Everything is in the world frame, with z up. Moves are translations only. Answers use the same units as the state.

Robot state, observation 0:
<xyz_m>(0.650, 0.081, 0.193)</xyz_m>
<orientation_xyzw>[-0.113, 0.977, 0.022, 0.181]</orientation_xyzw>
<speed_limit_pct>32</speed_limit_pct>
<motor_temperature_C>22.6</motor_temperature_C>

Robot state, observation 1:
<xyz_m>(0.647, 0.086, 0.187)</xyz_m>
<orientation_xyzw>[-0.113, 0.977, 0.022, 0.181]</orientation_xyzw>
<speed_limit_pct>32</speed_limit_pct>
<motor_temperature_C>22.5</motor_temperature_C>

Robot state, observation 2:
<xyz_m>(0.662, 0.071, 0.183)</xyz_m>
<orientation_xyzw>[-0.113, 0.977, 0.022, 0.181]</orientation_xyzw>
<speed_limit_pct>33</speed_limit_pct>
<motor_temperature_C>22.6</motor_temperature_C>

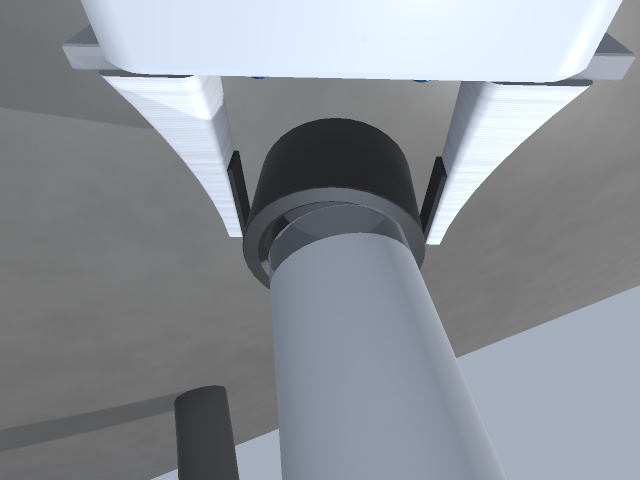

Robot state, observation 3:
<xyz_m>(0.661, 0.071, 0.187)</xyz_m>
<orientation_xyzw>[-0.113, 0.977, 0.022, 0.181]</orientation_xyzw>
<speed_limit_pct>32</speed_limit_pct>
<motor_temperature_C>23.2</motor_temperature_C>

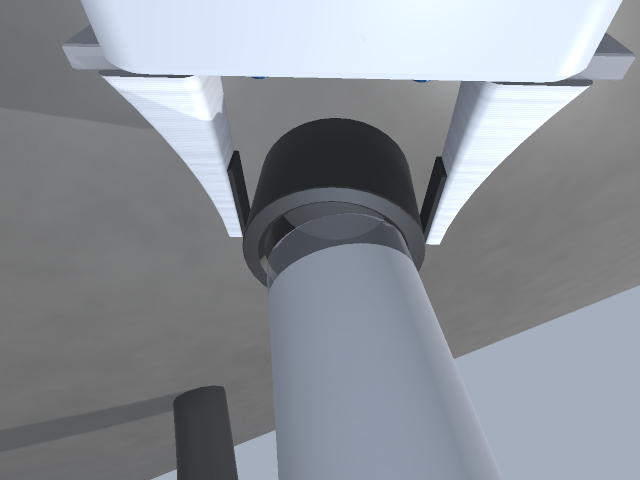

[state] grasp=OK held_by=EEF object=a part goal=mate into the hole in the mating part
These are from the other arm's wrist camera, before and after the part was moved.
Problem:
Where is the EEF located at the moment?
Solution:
(0.661, 0.071, 0.187)
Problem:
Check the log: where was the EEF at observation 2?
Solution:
(0.662, 0.071, 0.183)
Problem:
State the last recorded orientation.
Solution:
[-0.113, 0.977, 0.022, 0.181]
